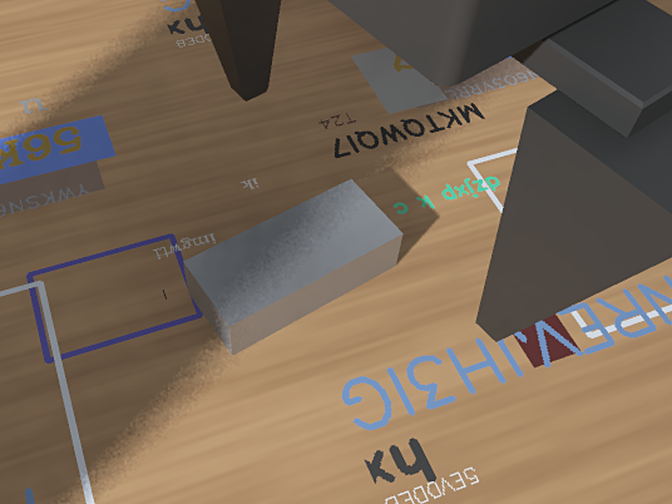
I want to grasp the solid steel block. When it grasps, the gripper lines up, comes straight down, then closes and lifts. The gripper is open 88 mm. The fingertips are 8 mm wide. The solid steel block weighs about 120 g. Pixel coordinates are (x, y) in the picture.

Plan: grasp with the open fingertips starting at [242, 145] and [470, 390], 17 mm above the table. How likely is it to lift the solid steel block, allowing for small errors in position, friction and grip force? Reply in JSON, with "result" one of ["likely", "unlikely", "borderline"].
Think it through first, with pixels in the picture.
Way in: clear.
Between the pads: nothing. They close 3 mm short of it.
Answer: {"result": "unlikely"}
